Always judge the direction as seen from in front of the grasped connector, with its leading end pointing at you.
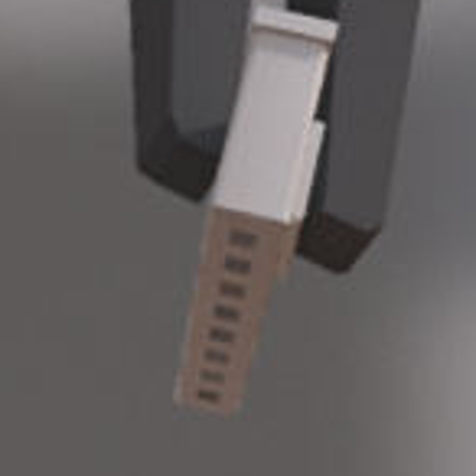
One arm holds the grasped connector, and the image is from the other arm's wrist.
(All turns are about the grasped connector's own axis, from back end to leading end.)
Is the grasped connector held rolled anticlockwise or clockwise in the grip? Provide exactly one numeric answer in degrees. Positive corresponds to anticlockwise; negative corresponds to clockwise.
+20

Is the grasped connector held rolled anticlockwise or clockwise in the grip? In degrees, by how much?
Anticlockwise, 20°
